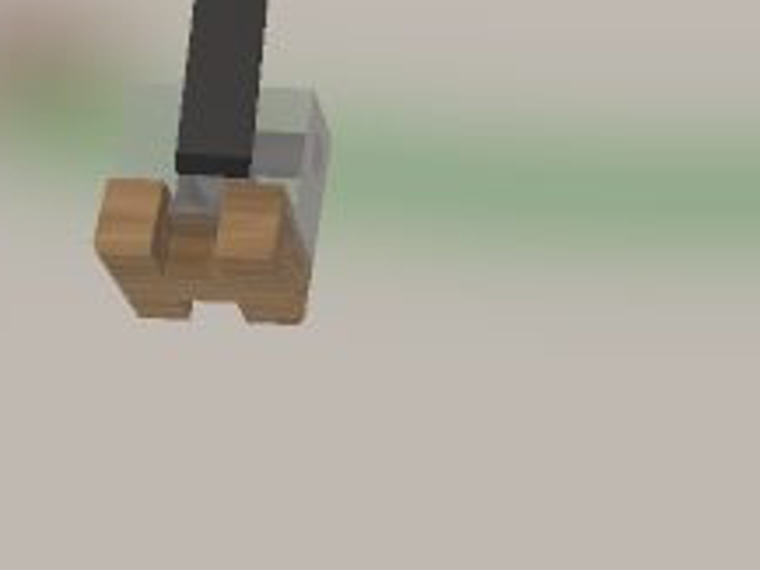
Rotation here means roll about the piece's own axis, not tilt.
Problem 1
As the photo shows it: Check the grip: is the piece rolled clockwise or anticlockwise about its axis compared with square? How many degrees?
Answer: anticlockwise, 15°

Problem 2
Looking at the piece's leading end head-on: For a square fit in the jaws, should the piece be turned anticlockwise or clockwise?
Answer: clockwise
